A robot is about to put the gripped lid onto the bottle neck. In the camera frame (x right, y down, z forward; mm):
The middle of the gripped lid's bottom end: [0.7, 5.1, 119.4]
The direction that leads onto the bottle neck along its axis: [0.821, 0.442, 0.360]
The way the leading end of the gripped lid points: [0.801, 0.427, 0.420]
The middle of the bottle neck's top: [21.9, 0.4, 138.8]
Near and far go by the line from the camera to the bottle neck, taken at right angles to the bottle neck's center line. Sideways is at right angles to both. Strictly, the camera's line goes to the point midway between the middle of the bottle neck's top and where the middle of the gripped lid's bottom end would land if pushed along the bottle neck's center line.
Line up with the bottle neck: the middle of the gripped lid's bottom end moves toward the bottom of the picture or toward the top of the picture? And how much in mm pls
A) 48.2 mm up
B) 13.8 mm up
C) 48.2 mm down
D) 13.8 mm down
B

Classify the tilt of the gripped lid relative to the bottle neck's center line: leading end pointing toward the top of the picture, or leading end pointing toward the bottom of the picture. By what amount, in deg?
0°

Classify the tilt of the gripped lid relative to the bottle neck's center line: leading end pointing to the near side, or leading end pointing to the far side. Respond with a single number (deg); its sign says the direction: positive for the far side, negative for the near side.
+4

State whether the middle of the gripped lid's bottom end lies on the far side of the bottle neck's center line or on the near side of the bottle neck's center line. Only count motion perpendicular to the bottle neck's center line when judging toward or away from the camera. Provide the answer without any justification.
Near side
